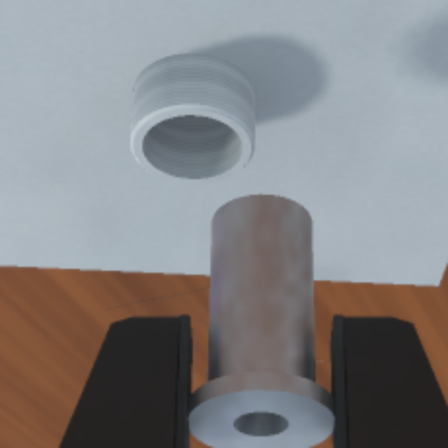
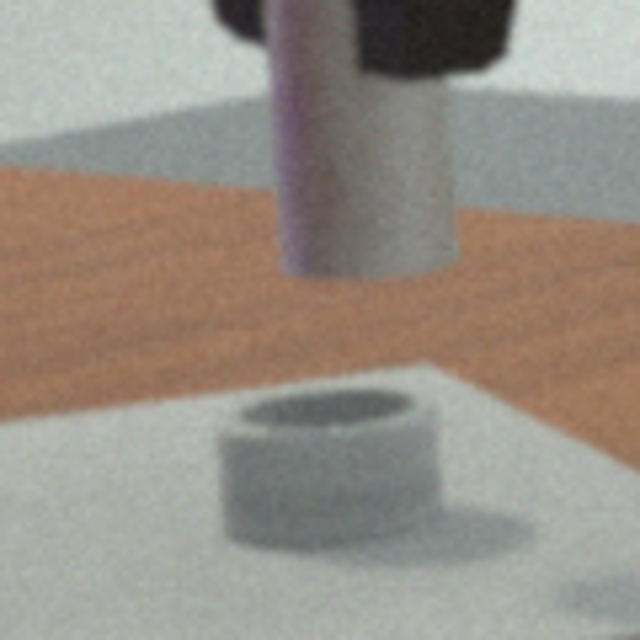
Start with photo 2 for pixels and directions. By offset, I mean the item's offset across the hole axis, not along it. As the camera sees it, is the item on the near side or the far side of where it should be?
the near side
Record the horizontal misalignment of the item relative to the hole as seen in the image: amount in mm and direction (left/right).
3.2 mm right
